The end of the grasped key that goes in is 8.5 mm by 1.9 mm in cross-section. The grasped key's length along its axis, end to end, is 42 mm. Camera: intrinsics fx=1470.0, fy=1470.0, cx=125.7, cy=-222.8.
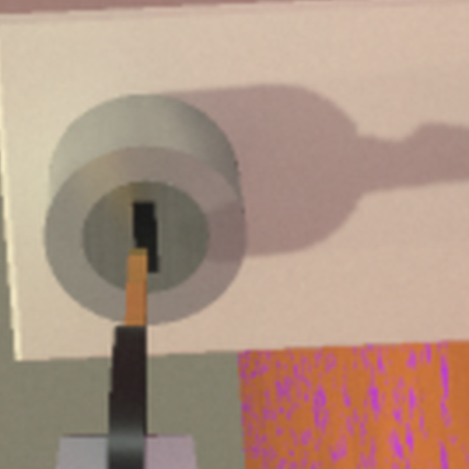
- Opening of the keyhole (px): (145, 237)
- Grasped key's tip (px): (139, 259)
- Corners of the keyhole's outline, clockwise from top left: (131, 201), (155, 200), (159, 272), (135, 273)
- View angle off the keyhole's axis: 33°
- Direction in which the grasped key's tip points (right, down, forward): [0.04, -0.20, 0.98]
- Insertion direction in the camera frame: [-0.01, -0.26, 0.96]
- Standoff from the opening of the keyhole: 4.3 mm
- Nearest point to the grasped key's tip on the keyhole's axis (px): (146, 259)
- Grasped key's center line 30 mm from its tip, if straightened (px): (143, 450)
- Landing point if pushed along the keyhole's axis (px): (138, 237)

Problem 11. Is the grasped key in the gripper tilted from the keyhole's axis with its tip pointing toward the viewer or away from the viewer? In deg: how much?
Away, 4°

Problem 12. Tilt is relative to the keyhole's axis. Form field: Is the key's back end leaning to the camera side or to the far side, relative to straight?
The back end leans 4° to the camera side.

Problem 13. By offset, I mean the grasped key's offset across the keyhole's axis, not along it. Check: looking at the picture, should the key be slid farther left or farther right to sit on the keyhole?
Farther right

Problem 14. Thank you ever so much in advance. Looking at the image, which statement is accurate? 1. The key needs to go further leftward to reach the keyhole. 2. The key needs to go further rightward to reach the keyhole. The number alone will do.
2

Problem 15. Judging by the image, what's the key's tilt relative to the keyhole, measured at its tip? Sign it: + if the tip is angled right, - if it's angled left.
2°

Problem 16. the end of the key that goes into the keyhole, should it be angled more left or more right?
left
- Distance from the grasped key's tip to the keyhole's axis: 0.8 mm
